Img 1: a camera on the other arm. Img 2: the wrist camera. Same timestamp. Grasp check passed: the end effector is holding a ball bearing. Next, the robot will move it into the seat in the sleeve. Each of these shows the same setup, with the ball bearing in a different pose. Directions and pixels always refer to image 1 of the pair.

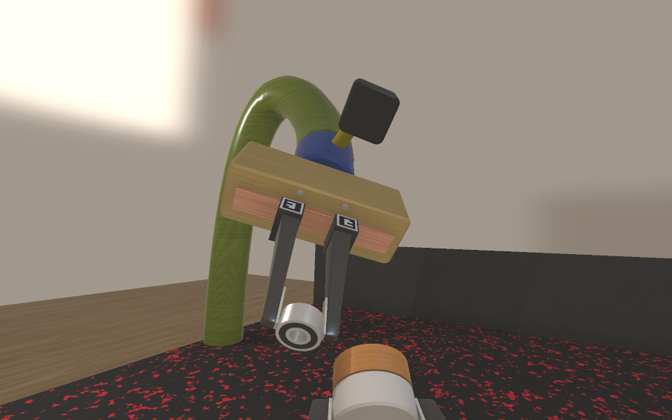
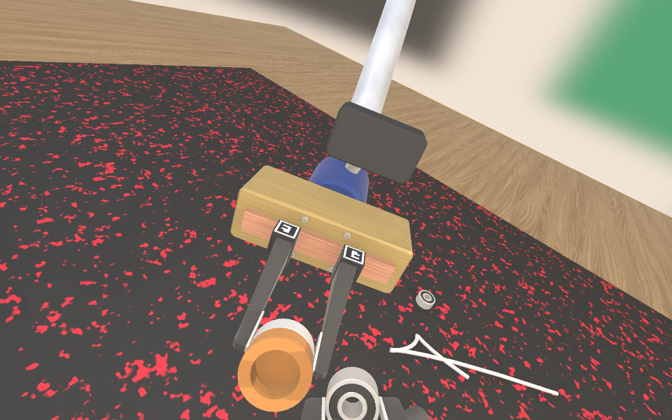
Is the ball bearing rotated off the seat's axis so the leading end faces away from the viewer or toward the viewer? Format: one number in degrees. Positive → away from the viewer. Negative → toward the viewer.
1
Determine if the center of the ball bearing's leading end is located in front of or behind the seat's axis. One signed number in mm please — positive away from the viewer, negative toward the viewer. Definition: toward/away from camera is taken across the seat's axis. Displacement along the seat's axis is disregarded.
-7.8
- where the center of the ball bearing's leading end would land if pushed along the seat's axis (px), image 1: (295, 355)
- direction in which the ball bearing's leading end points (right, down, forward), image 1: [-0.11, 0.50, -0.86]

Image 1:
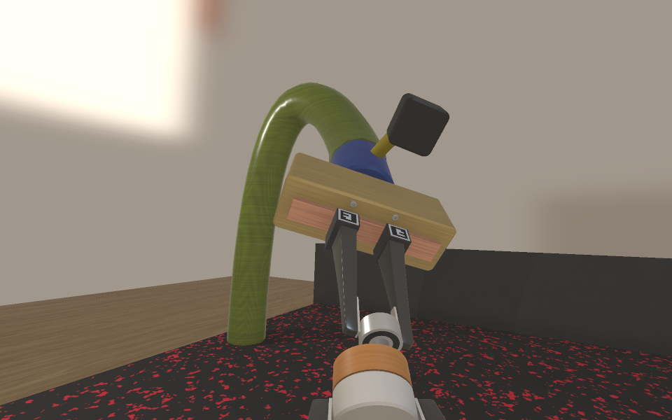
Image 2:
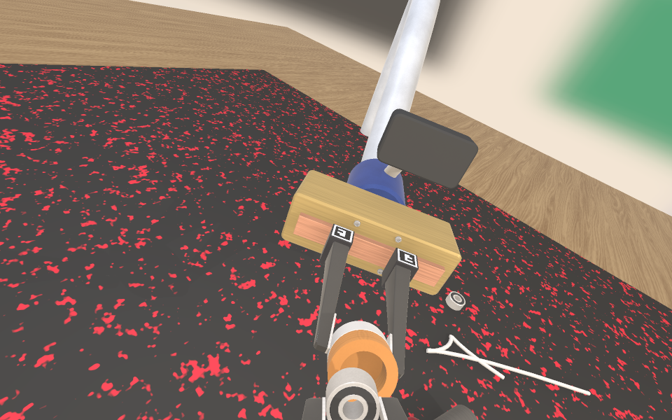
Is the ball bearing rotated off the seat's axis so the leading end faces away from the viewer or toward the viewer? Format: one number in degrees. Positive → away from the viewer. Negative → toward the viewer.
-2
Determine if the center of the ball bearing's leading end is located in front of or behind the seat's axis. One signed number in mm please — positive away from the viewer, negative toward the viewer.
2.8
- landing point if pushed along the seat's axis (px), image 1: (384, 370)
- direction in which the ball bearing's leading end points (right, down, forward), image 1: [0.00, 0.46, -0.89]
